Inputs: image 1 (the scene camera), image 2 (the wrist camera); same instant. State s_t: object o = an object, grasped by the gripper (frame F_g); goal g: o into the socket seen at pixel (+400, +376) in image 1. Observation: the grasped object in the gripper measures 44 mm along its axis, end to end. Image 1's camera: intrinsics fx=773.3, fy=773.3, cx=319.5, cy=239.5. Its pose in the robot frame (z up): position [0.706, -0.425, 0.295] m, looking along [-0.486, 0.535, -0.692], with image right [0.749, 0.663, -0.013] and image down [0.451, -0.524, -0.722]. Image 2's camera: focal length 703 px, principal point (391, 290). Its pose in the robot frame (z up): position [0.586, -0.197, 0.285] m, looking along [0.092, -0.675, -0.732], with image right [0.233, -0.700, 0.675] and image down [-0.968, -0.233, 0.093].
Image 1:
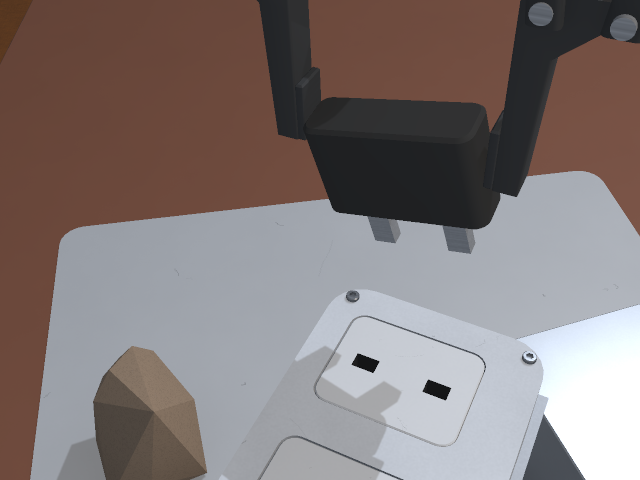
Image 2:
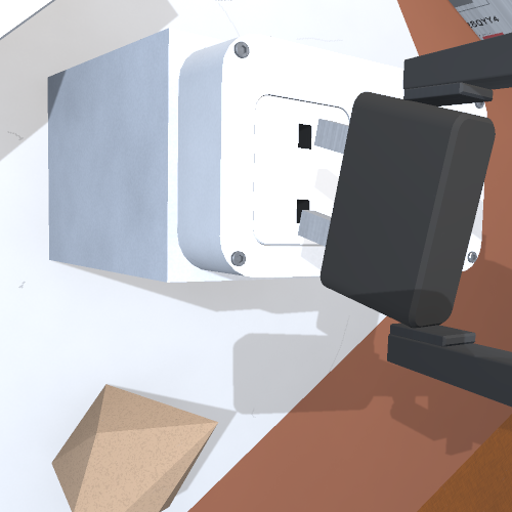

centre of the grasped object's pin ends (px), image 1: (424, 243)
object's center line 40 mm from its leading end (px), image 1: (393, 129)
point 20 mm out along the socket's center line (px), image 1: (405, 331)
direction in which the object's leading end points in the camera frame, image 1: [0.28, 0.69, 0.67]
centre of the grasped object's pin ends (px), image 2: (312, 178)
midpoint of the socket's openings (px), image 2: (304, 174)
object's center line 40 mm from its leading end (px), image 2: (440, 221)
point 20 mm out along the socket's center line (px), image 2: (346, 172)
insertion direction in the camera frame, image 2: [-0.67, -0.09, 0.73]
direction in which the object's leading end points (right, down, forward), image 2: [-0.73, -0.32, 0.60]
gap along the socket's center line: 33 mm
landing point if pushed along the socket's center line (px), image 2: (241, 180)
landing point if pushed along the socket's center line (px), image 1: (415, 321)
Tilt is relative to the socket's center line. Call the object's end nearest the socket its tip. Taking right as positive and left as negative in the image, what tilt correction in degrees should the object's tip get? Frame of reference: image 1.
-15°
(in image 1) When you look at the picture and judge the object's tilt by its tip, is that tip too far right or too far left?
The tip is too far right.
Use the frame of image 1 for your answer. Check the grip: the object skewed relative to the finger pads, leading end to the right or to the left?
right
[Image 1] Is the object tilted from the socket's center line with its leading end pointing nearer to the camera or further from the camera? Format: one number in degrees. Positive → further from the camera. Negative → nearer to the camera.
3
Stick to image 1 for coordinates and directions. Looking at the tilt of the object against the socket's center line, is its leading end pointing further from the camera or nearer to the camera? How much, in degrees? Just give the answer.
further, 3 degrees
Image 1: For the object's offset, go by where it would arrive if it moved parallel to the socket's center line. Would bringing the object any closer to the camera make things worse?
No
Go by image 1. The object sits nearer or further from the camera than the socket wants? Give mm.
Further, 21 mm.
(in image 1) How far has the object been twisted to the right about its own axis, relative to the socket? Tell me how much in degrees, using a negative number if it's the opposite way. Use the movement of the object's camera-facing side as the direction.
0
